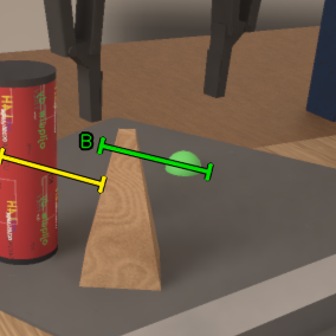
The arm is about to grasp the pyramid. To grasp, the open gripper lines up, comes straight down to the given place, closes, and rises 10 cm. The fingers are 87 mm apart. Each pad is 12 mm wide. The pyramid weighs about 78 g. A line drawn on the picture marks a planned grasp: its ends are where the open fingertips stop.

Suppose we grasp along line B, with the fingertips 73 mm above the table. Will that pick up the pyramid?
No
